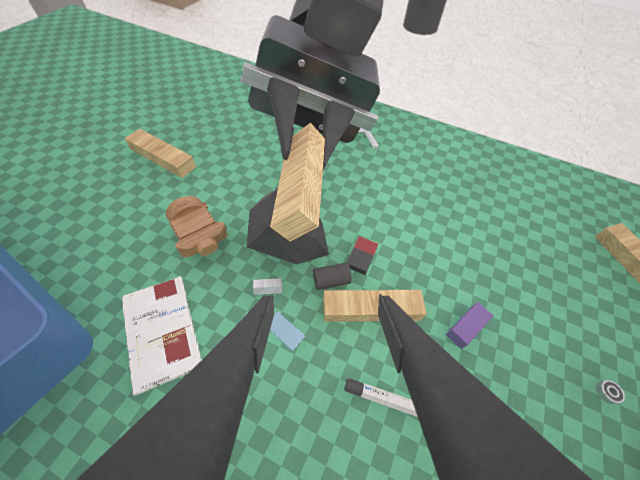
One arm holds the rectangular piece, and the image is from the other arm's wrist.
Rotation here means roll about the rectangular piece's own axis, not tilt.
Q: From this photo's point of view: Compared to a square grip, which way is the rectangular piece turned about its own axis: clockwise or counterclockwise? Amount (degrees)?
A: clockwise, 29 deg

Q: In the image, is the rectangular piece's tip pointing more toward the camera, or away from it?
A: toward

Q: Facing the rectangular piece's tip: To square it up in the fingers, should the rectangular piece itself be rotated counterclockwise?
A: yes
